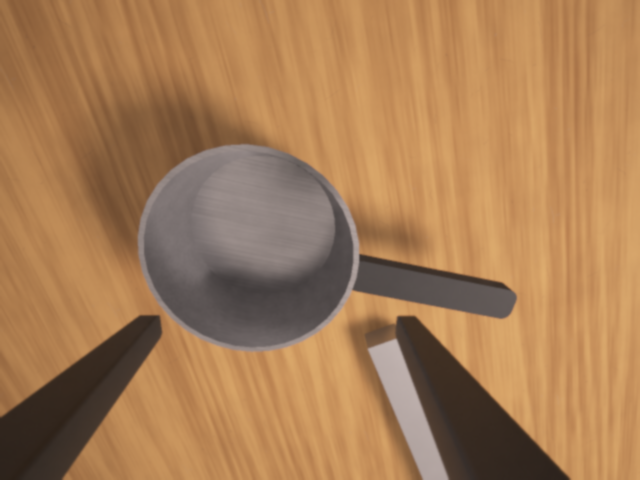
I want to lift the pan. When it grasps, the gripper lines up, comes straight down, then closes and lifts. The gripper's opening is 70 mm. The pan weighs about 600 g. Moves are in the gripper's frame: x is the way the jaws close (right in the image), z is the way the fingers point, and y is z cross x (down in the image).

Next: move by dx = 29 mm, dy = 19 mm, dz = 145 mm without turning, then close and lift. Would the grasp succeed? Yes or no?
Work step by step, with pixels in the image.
Open fingertips: [290, 238] and [390, 238]
Their height above the table: 44 mm
Way in: clear.
The fingers overlap it by 25 mm from their tips.
Width at the pads: 6 mm
Once gripped, the pads press on it head-on.
Weight: about 600 g
Center of mass: [268, 239], 60 mm horizontally from the middle of where it's gripped
The pads can hold that.
Answer: Yes
